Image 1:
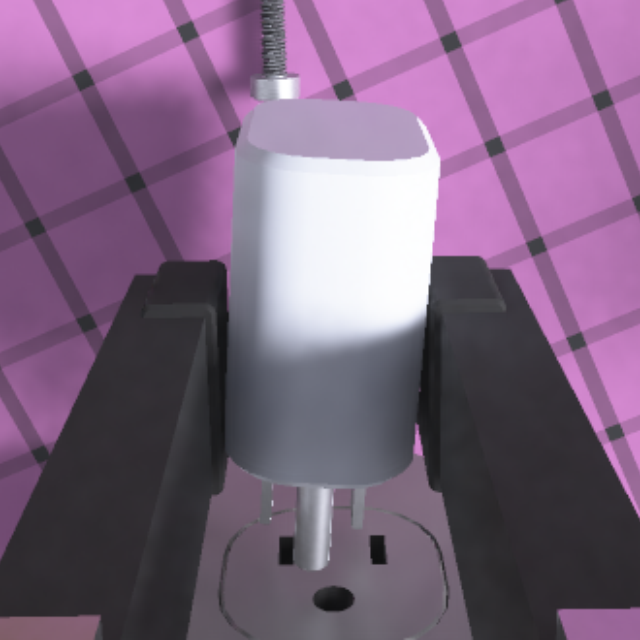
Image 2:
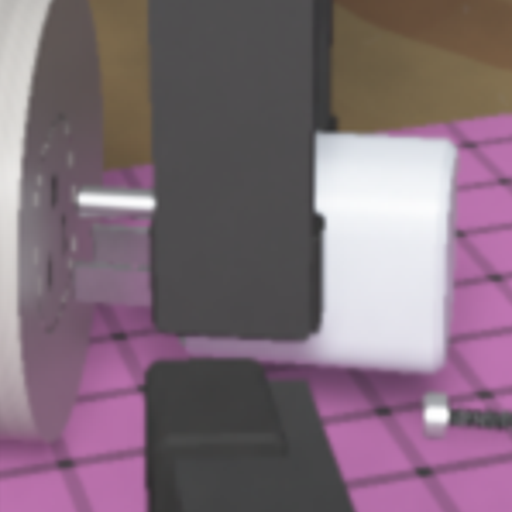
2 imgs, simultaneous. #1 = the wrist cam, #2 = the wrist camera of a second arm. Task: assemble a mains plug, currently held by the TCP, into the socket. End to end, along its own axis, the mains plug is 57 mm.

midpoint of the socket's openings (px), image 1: (332,571)
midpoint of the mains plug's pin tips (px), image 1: (311,536)
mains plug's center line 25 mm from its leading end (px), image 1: (321,369)
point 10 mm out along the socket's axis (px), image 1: (331,505)
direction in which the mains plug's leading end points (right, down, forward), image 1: [-0.05, 0.96, 0.27]
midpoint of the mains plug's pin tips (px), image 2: (81,233)
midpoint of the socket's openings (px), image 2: (55,223)
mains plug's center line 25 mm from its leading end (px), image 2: (237,243)
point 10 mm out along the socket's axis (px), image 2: (118,226)
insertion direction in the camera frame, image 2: [-0.98, -0.05, 0.19]
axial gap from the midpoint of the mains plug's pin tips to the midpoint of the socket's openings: 3.5 mm
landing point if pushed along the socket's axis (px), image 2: (60,232)
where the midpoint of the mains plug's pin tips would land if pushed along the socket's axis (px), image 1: (311,558)
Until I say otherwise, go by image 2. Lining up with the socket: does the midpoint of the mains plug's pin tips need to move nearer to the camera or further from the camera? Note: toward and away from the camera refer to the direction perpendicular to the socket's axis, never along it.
nearer
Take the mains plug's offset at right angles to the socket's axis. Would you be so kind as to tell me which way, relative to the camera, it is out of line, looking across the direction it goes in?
Away from the camera
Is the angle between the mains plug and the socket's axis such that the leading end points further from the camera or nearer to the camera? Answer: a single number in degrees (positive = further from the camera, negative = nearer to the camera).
4.3
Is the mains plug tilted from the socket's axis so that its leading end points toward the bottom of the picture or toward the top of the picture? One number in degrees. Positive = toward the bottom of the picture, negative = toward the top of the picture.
-1.1
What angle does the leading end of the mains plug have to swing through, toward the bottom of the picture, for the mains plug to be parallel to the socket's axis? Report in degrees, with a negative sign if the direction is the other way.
1.1
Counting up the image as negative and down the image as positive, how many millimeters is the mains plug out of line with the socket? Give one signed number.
+1.3 mm
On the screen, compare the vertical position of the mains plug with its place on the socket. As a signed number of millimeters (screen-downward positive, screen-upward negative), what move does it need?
-1.3 mm
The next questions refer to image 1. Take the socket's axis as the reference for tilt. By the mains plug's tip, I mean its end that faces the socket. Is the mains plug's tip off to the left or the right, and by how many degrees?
The left, 4.3°
